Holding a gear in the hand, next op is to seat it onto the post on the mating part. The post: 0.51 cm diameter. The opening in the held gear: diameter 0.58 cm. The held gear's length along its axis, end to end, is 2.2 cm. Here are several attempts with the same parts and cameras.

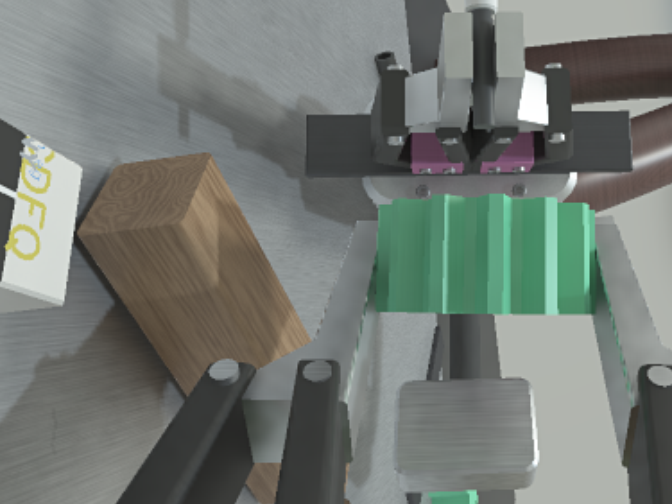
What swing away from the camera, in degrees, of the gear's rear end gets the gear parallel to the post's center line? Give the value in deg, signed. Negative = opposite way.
0
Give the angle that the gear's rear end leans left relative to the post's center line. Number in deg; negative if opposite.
2
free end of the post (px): [484, 126]
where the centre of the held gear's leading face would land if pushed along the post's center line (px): [484, 122]

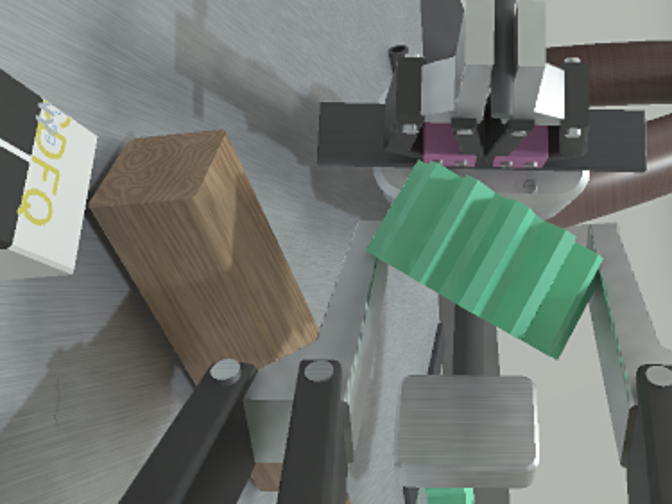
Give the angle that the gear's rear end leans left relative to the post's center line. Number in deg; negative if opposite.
28
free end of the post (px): [502, 116]
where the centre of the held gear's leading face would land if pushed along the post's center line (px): [511, 114]

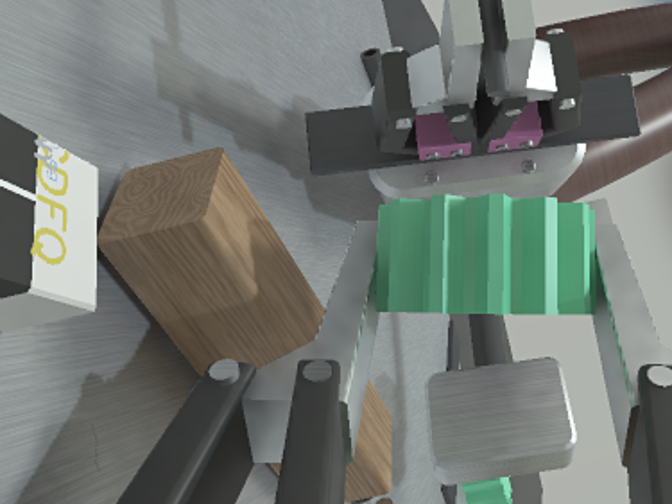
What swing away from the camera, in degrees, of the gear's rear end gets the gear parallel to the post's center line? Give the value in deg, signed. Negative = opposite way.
1
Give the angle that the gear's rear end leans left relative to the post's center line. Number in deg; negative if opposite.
9
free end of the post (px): [498, 93]
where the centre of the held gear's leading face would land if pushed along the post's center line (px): [471, 99]

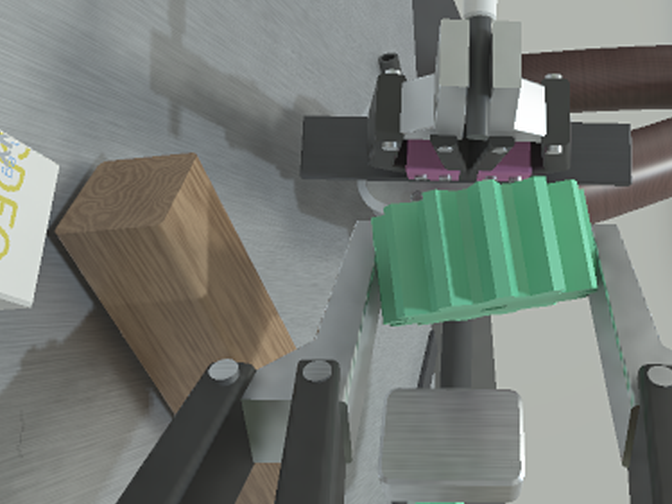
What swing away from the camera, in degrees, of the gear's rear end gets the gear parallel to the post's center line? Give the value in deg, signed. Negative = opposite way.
5
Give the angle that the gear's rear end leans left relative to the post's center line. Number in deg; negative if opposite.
-10
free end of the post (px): [477, 137]
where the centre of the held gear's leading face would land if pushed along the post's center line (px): [478, 136]

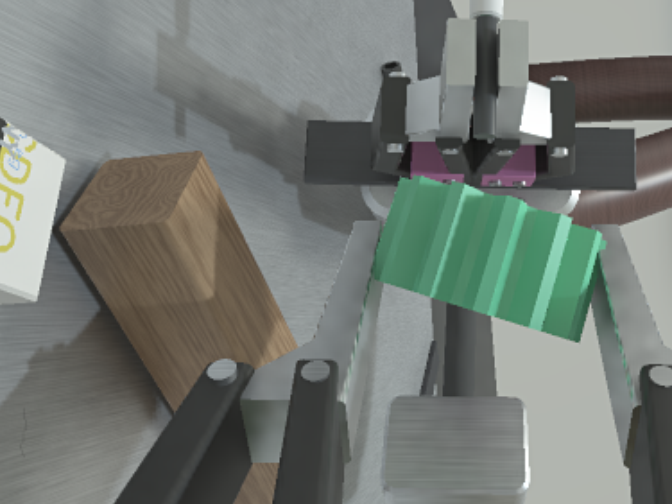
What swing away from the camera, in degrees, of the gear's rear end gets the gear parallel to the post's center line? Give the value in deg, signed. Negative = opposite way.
-1
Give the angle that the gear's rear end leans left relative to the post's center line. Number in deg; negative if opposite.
16
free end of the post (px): [484, 136]
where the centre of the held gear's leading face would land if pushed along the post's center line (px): [502, 136]
